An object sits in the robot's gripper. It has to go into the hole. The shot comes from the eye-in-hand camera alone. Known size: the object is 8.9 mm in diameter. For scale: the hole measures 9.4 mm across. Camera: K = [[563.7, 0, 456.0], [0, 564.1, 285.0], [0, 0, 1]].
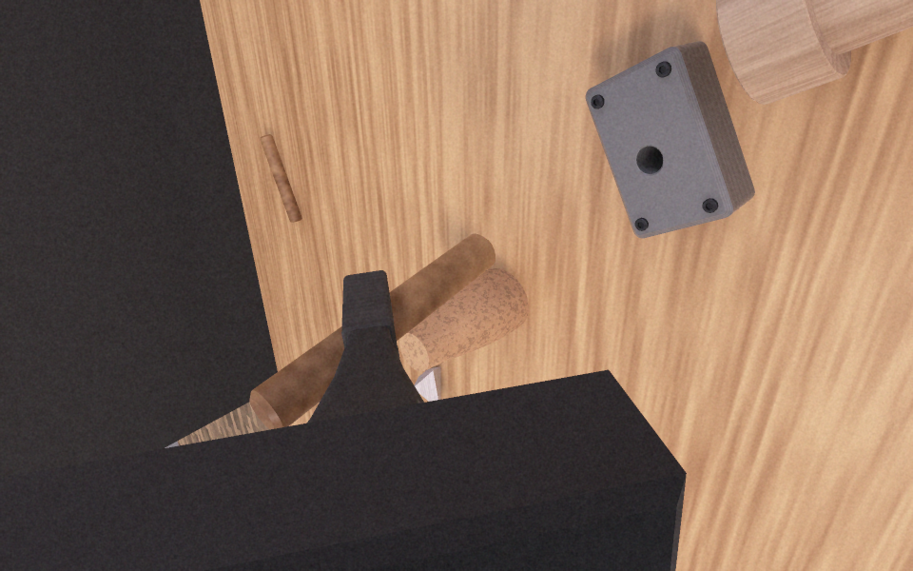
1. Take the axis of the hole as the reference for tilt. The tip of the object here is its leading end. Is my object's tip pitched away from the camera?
No.
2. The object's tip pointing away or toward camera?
toward
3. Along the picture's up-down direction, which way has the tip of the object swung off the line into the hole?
Upward
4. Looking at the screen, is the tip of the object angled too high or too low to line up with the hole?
Too high
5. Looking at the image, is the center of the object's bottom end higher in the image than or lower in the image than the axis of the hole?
lower
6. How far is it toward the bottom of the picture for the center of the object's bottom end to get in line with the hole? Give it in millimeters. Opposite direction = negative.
-2
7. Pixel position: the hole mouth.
[648, 160]
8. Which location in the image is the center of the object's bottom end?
[483, 248]
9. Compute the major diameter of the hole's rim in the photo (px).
28 px
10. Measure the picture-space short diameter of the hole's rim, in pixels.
26 px
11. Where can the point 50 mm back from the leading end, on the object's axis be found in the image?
[314, 375]
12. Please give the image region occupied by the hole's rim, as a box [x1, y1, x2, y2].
[635, 146, 662, 174]
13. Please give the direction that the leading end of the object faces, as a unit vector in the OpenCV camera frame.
[0.65, -0.50, 0.57]
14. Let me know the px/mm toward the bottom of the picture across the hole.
3.0
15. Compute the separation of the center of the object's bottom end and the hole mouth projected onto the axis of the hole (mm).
87 mm
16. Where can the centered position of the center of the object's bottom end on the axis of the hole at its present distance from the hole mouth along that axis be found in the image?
[479, 242]
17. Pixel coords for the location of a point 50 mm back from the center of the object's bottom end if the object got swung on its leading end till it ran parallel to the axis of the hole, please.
[302, 338]
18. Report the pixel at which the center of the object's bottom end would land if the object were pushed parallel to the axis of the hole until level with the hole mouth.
[651, 165]
